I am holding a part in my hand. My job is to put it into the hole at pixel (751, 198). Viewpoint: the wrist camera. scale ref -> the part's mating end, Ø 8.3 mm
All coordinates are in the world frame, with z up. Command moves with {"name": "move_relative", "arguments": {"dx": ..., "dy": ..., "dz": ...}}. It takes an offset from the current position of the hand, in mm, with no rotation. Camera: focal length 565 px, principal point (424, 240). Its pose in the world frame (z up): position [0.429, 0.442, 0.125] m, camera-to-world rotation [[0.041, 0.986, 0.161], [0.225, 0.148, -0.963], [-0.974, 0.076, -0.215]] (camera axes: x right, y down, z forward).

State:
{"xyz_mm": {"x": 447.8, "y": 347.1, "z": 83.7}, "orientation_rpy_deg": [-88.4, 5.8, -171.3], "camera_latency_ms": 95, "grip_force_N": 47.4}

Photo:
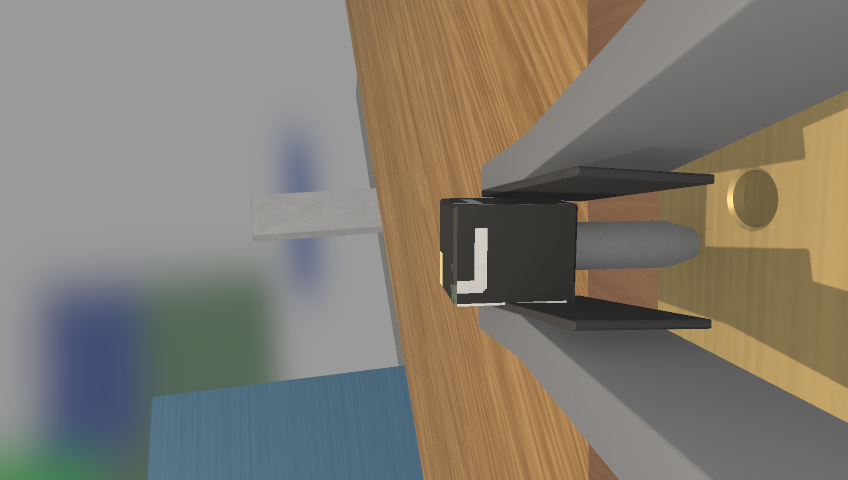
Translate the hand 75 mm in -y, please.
{"name": "move_relative", "arguments": {"dx": 0.0, "dy": -75.0, "dz": 0.0}}

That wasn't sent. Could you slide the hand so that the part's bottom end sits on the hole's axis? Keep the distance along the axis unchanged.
{"name": "move_relative", "arguments": {"dx": -8.8, "dy": 12.6, "dz": 0.0}}

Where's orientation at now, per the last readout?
[-88.4, 5.8, -171.3]
